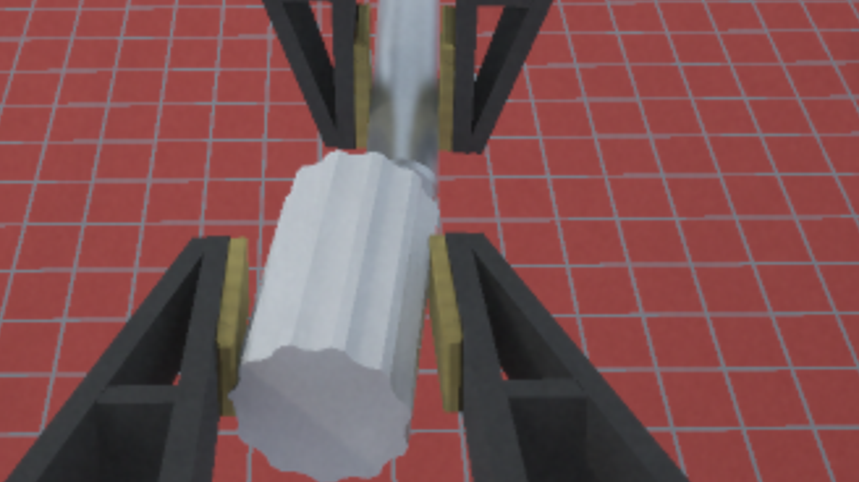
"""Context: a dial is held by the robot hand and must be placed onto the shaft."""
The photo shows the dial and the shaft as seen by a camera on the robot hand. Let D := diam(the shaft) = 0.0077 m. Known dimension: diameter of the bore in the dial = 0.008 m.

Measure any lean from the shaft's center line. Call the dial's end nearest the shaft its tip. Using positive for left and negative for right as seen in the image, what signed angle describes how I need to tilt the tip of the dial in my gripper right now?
5°

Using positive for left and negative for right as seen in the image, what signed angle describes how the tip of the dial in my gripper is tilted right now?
-5°

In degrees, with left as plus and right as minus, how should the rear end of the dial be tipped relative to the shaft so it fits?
-5°

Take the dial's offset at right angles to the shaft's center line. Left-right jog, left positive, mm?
-4 mm

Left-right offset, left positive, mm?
4 mm

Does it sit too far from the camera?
No.

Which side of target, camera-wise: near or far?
Near.

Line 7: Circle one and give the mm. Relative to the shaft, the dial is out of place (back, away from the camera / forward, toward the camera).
Forward, toward the camera, 8 mm

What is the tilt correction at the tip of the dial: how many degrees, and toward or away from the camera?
4° toward the camera

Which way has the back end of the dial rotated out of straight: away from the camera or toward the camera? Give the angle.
Toward the camera, 4°
